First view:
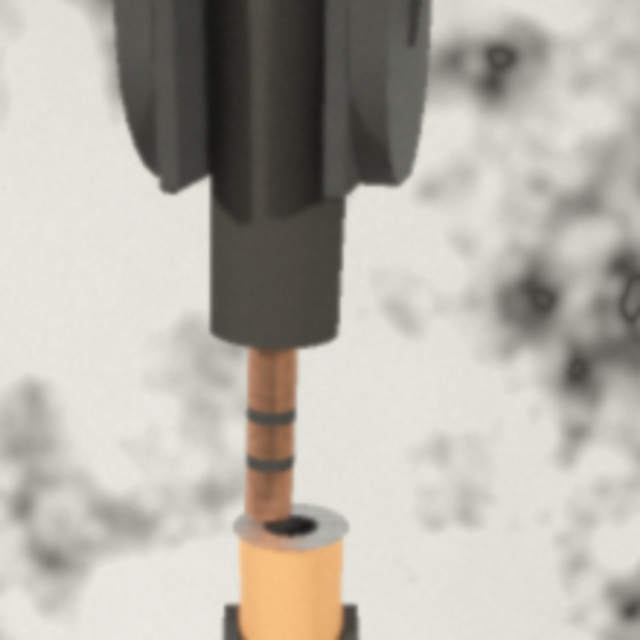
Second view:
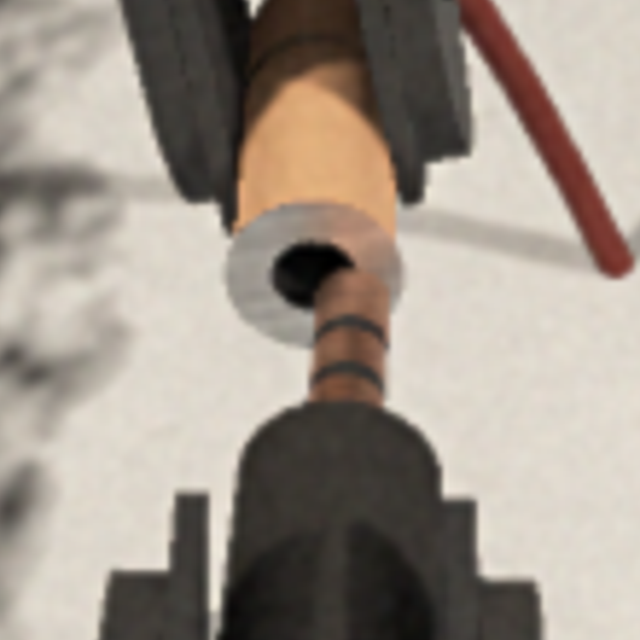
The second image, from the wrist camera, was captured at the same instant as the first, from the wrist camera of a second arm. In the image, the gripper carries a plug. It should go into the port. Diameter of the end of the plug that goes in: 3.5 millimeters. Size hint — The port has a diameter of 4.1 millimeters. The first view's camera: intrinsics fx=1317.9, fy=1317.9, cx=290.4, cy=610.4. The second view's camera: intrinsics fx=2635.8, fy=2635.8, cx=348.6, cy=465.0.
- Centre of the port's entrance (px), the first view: [290, 526]
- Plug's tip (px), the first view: [268, 517]
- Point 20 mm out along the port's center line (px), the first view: [290, 248]
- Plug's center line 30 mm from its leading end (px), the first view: [281, 80]
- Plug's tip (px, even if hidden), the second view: [354, 293]
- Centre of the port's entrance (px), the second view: [314, 275]
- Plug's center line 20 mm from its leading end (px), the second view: [332, 572]
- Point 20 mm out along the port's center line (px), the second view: [305, 553]
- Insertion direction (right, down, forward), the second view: [0.01, -0.63, 0.78]
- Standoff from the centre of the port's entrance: 0.2 mm
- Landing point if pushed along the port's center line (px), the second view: [354, 291]
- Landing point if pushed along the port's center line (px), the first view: [268, 519]
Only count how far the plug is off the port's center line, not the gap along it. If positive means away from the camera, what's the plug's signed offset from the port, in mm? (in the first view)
+1.3 mm
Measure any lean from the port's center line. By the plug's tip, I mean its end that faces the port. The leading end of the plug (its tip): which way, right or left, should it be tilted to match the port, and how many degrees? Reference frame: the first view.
Right, 2.1°
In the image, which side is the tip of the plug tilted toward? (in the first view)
Left
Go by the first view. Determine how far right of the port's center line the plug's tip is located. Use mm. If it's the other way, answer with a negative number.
-1.7
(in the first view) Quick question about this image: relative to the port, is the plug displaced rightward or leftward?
It's displaced leftward.
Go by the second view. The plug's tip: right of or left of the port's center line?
Right
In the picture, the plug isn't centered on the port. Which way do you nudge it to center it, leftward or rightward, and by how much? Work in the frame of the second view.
Leftward, 1.9 mm
